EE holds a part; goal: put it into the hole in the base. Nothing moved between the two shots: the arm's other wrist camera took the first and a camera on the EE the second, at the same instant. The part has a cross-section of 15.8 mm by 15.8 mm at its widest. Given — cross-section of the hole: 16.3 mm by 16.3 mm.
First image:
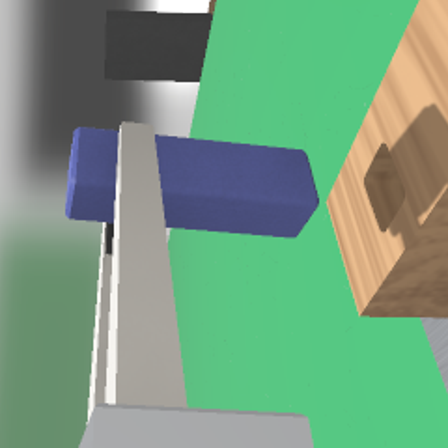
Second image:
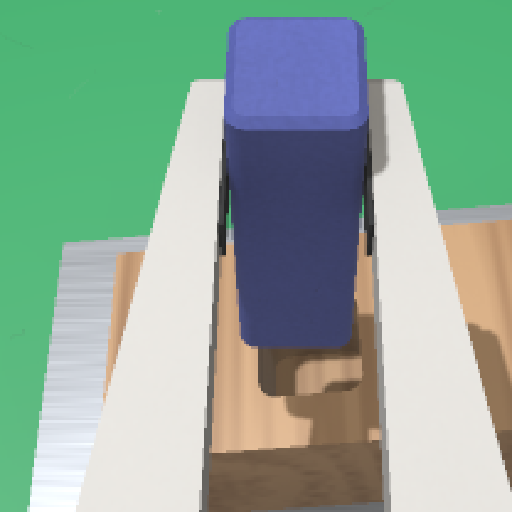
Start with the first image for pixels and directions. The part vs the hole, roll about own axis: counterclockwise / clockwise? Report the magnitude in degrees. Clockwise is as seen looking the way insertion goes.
2° clockwise

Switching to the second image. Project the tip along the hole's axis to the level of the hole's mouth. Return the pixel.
(310, 358)

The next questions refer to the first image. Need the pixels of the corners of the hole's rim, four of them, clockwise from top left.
(383, 138), (407, 195), (382, 236), (362, 180)

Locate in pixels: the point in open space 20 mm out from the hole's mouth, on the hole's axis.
(299, 185)

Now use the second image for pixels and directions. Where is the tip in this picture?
(296, 298)

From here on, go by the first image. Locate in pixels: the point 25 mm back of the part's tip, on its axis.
(196, 184)

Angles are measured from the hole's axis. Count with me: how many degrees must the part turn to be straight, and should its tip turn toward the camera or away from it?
5 degrees, toward the camera.

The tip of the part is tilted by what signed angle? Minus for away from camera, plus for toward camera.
-5°

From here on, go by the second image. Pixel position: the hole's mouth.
(309, 343)

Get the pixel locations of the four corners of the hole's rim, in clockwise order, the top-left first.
(258, 299), (356, 291), (363, 389), (258, 398)

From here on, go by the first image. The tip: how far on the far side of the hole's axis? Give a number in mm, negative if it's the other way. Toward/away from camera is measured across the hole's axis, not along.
-1.6

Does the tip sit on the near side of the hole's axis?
yes

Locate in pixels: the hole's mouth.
(383, 187)

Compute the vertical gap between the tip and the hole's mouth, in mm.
19.8

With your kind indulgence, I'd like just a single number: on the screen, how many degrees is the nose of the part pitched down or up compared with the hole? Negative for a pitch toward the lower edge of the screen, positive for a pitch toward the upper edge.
-4°

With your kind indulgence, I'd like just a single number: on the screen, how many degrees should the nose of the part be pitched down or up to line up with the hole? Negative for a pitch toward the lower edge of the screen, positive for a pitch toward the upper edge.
+4°

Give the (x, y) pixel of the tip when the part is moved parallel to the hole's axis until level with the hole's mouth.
(386, 196)

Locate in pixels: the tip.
(302, 194)

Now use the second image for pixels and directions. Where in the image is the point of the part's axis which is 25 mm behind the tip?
(296, 204)

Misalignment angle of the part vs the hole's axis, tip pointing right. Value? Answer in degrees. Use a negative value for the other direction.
-6

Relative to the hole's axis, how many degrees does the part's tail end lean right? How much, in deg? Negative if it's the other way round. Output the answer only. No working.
6
